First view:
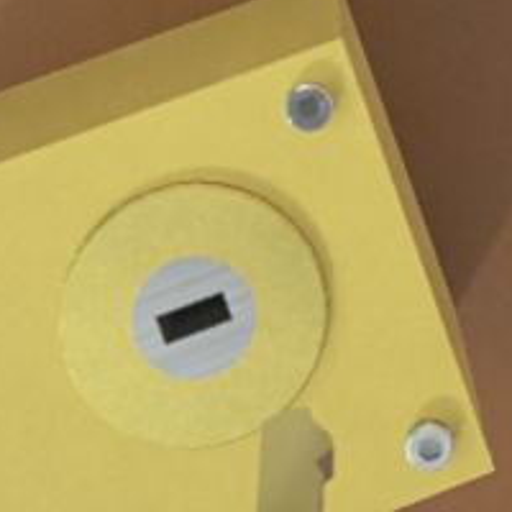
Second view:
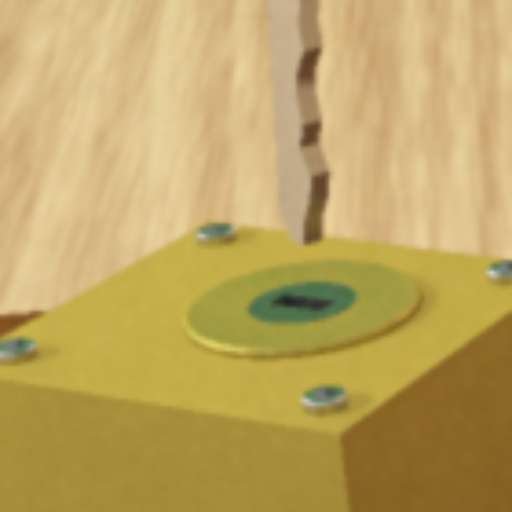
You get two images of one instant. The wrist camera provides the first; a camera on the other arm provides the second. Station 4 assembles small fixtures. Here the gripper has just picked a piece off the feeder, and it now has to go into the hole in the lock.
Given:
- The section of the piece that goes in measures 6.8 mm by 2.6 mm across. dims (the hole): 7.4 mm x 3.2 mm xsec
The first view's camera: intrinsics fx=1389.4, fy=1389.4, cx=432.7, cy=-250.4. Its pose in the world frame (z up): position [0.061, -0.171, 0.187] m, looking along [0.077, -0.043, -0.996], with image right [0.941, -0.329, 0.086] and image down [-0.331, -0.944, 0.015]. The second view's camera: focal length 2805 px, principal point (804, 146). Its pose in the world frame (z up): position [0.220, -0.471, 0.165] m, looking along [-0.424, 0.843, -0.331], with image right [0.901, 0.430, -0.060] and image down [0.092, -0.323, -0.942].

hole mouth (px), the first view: (194, 318)
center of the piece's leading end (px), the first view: (298, 421)
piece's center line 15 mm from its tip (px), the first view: (298, 496)
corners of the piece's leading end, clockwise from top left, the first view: (287, 408), (309, 407), (308, 435), (287, 436)
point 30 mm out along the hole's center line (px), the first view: (163, 472)
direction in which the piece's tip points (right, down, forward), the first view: [-0.10, 0.06, 0.99]
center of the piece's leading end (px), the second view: (307, 241)
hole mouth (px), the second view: (302, 302)
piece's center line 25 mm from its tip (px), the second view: (295, 25)
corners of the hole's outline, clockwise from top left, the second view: (268, 304), (284, 294), (336, 301), (320, 311)
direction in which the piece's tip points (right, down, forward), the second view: [0.00, 0.96, 0.29]
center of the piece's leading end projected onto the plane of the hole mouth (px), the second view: (320, 339)
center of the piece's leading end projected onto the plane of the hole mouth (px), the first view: (299, 364)
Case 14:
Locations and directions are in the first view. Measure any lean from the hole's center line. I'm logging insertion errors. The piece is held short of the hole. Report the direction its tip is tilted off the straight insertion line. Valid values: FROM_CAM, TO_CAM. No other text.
FROM_CAM
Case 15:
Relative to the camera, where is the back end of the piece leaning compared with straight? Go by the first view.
Toward the camera
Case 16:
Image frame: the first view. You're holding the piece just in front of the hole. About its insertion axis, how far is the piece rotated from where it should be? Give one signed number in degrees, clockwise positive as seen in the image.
+20.2°
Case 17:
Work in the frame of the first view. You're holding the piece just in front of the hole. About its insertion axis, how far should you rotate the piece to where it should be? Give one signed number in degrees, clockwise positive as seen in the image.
-20.2°
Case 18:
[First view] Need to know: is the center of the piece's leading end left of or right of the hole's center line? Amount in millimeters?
right, 11.3 mm
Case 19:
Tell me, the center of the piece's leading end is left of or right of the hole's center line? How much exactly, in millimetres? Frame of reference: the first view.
right, 11.3 mm
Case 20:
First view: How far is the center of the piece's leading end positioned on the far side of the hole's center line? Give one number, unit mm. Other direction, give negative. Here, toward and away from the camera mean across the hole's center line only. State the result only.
4.1
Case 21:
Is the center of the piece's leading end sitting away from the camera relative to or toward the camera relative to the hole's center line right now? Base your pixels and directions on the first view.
away
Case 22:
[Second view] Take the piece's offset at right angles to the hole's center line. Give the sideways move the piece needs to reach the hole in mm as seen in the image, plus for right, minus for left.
-1.5 mm
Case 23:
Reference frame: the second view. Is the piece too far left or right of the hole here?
right
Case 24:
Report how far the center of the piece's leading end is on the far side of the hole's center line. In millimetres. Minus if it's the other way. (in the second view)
-12.0
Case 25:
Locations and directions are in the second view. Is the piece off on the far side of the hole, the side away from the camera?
No
